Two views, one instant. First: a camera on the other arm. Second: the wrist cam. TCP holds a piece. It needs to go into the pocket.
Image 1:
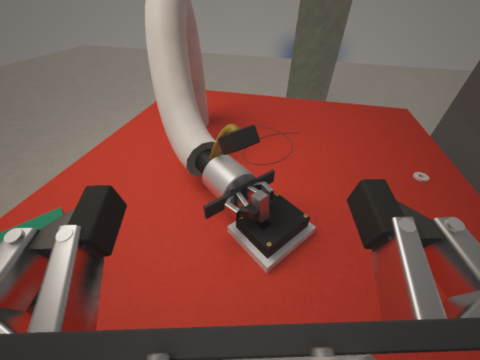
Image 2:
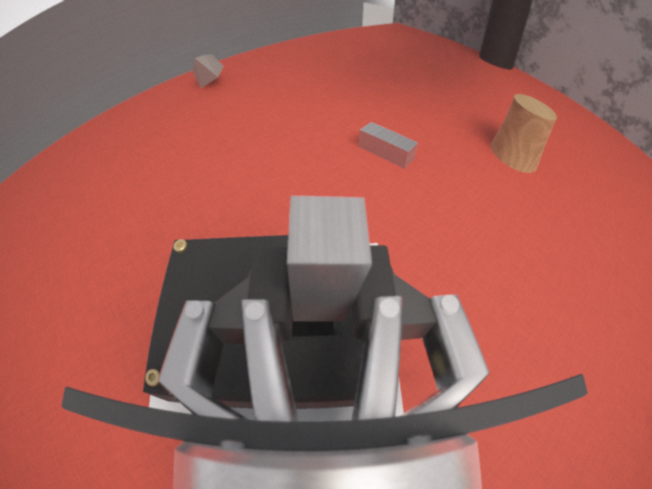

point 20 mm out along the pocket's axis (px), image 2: (307, 284)
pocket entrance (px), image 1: (263, 222)
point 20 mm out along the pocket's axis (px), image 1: (264, 213)
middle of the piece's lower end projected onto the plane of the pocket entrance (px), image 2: (319, 314)
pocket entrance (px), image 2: (310, 311)

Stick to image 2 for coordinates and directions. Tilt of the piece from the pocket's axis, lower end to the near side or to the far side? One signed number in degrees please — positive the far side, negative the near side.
8

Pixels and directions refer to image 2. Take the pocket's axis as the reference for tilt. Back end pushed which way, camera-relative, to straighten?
Away from the camera.
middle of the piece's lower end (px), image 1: (261, 217)
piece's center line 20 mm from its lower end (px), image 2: (322, 271)
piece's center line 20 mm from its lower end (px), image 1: (260, 206)
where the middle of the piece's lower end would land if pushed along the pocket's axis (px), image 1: (261, 223)
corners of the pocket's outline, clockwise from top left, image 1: (254, 221), (263, 215), (271, 223), (263, 229)
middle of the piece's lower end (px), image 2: (318, 297)

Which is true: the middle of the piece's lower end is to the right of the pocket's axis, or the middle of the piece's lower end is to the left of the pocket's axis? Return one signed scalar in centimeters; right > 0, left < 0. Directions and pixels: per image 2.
0.30

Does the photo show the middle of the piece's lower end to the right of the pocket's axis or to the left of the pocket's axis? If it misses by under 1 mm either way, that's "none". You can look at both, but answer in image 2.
right
